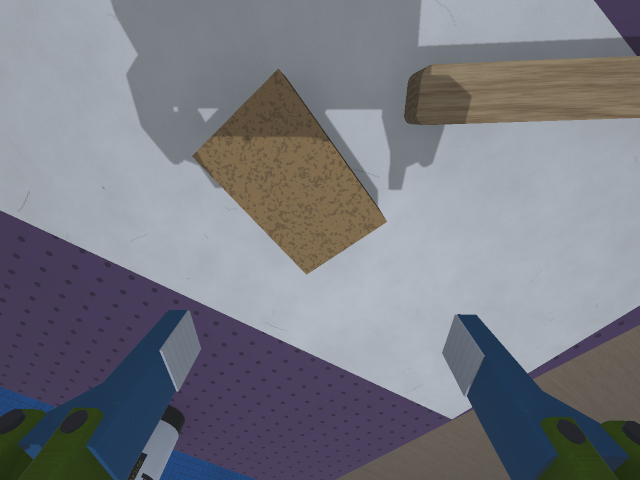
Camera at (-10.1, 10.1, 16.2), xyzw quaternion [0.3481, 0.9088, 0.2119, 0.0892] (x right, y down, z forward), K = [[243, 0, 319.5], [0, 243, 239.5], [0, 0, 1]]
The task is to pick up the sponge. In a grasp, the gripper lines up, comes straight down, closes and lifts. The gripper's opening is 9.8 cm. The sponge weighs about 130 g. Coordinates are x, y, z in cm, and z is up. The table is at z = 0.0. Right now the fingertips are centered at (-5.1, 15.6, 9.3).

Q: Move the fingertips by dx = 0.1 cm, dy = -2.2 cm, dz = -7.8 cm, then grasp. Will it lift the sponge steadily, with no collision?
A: No.

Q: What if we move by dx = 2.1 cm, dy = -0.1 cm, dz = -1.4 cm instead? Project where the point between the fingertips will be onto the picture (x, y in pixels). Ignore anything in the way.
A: (288, 328)

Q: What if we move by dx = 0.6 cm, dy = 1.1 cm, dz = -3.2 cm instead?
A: (326, 302)

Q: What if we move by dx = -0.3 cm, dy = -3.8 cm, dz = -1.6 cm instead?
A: (264, 244)

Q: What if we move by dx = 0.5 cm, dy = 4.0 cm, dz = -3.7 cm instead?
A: (362, 323)
